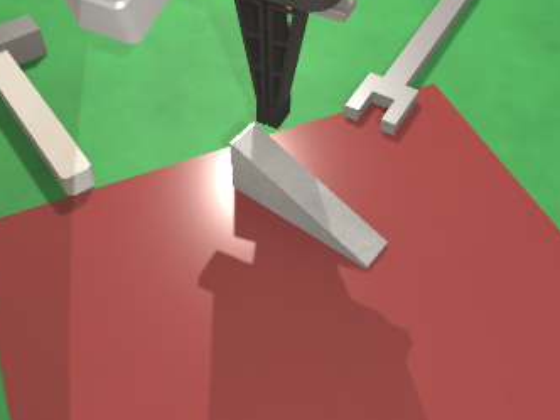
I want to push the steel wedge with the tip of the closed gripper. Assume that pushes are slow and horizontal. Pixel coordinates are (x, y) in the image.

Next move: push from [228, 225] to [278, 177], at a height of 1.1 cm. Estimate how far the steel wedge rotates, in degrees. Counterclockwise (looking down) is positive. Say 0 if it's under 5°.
-26
